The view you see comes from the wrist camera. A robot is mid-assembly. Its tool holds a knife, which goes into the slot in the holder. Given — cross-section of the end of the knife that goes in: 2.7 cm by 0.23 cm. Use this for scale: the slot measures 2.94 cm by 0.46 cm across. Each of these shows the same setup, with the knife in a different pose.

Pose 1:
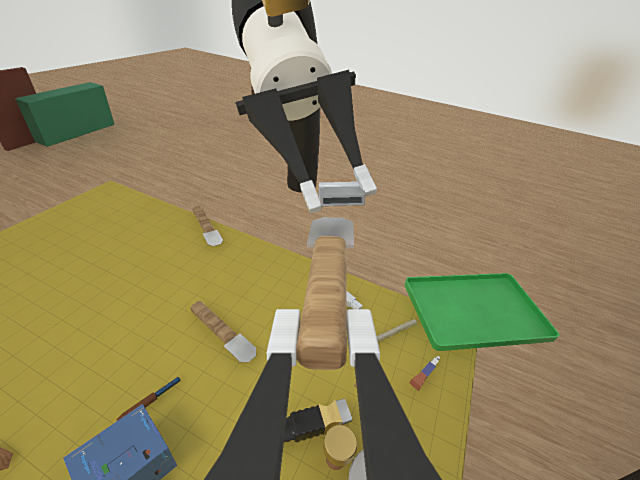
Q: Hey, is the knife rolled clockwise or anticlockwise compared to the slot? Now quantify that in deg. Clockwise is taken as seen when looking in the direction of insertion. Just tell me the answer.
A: clockwise, 2°

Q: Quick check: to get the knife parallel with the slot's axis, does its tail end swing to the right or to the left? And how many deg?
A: right, 4°

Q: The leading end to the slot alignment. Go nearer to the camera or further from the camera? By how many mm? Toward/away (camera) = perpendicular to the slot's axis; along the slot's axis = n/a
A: nearer, 3.8 mm

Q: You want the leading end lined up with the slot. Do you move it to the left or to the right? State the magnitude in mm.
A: right, 8.7 mm

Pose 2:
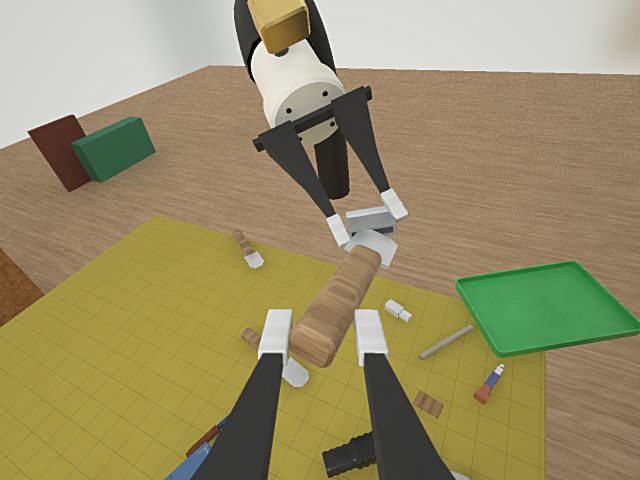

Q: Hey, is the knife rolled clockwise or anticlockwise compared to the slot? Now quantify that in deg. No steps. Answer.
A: clockwise, 30°

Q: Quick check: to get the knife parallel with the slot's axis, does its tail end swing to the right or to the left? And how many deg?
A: right, 15°

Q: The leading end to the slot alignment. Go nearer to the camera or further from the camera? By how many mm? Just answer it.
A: further, 1.4 mm

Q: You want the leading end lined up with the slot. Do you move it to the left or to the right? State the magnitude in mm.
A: left, 5.0 mm

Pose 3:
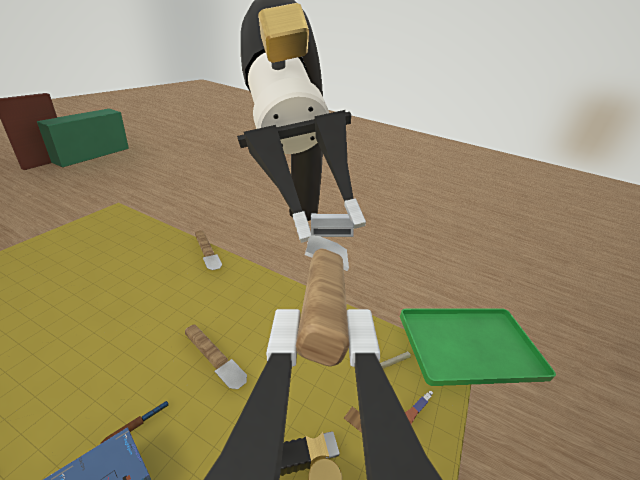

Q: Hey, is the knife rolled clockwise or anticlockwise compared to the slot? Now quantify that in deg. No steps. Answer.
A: clockwise, 22°

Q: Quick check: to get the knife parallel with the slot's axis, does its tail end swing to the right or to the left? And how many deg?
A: 0°

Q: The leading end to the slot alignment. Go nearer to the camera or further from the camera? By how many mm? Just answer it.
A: further, 1.7 mm

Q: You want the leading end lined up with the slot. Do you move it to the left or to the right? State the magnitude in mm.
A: right, 3.0 mm

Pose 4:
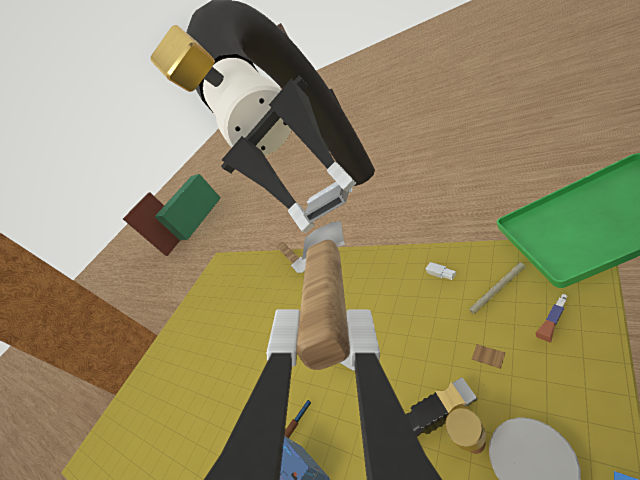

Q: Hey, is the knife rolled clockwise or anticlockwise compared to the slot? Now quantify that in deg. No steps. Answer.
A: clockwise, 7°

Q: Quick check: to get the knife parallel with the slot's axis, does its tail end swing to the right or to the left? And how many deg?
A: left, 7°

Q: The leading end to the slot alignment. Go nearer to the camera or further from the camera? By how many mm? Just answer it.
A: nearer, 3.6 mm

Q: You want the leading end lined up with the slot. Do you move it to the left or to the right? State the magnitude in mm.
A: left, 4.1 mm

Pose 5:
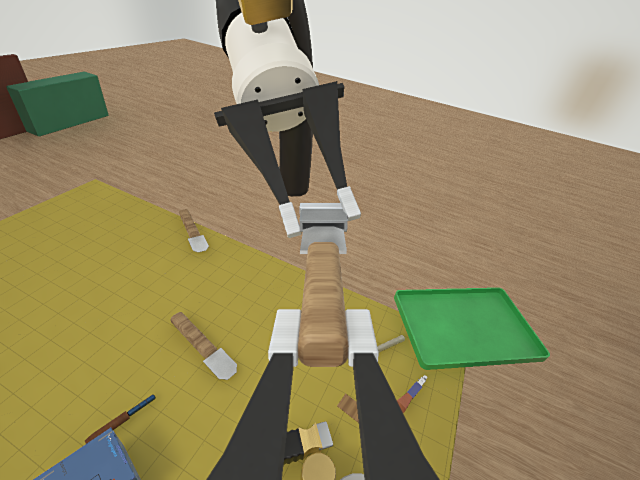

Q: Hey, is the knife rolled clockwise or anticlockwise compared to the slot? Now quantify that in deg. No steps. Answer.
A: 0°

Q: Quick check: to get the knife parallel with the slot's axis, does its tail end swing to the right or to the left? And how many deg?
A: 0°

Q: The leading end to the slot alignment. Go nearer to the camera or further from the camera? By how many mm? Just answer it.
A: 0.0 mm

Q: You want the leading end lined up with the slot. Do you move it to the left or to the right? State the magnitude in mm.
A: 0.0 mm

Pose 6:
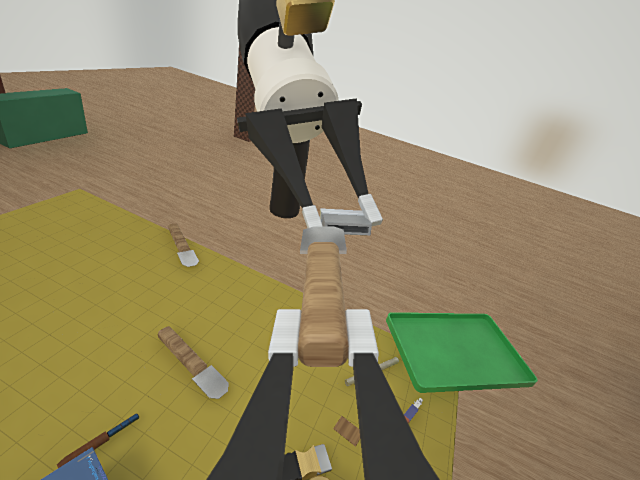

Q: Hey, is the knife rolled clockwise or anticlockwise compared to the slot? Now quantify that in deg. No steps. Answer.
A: anticlockwise, 4°

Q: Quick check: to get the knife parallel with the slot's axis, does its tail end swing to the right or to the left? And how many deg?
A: right, 5°

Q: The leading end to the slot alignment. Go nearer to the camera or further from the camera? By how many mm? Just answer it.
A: further, 8.2 mm

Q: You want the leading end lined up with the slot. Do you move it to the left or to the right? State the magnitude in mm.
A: right, 15.8 mm

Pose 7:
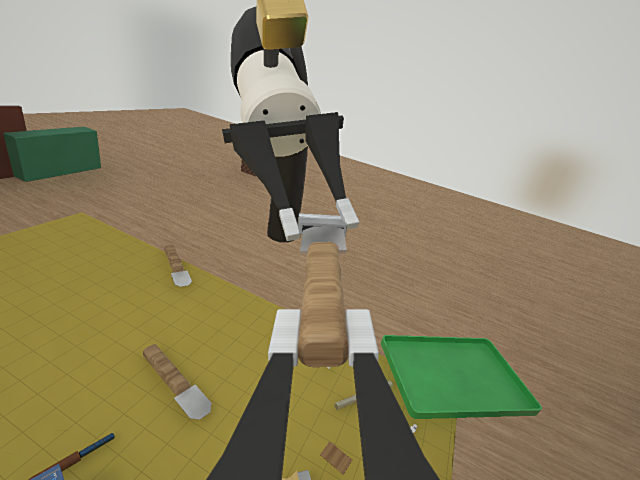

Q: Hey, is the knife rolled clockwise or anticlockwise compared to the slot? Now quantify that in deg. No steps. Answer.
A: anticlockwise, 6°

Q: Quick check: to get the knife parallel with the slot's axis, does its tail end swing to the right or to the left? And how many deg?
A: right, 2°

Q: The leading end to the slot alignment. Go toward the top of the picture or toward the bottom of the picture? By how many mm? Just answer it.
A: down, 2.6 mm

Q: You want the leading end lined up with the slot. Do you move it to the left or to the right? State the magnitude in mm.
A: left, 0.1 mm

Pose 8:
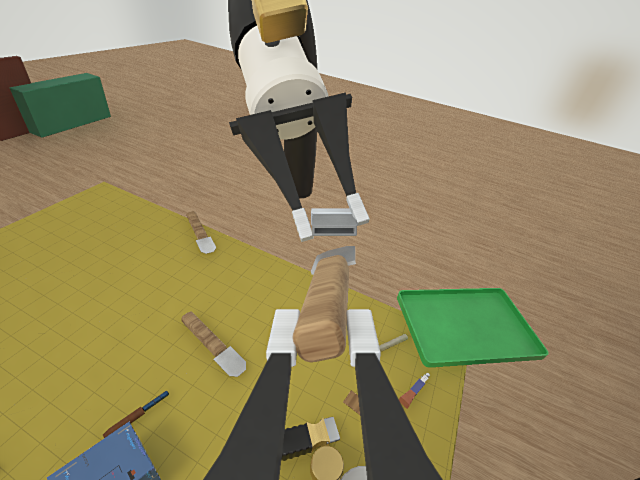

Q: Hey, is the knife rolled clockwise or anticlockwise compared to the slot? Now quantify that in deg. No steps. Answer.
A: anticlockwise, 17°

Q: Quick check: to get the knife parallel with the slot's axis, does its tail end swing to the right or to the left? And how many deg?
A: right, 4°

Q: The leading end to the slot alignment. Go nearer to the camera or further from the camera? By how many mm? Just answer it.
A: nearer, 7.7 mm

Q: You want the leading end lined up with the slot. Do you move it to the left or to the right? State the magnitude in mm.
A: left, 0.5 mm
